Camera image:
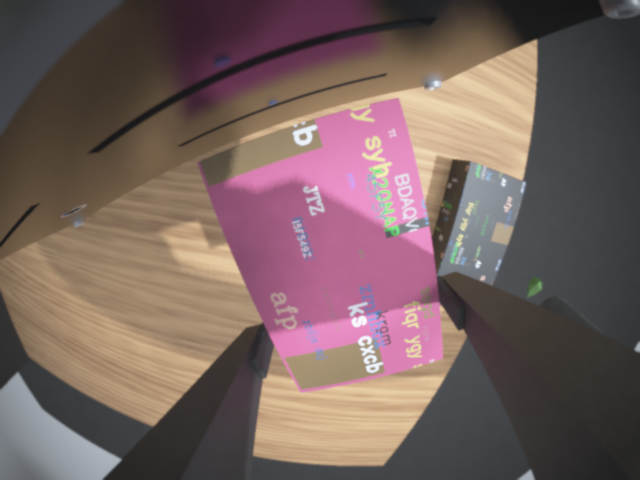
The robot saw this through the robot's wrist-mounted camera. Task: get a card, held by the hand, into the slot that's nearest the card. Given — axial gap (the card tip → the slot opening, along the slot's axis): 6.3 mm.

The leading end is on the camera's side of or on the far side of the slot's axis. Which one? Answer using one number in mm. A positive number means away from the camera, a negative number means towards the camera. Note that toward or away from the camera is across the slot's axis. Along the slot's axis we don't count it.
0.5
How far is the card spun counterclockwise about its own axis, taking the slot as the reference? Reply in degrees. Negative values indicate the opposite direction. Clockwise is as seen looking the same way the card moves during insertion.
0.0
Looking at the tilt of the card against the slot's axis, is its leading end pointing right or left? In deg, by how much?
0.2° right
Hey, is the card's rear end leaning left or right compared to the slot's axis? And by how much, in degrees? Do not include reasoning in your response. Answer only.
0.2° left
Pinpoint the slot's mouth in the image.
[275, 105]
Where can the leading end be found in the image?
[293, 125]
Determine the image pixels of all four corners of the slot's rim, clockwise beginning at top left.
[175, 146], [388, 72], [385, 76], [181, 146]
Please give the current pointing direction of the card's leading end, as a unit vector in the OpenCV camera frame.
[-0.29, -0.91, -0.31]
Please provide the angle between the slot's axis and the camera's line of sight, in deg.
77.9
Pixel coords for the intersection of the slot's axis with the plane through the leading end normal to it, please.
[283, 128]
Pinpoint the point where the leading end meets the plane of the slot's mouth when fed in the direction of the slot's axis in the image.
[285, 102]
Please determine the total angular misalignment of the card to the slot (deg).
0.2
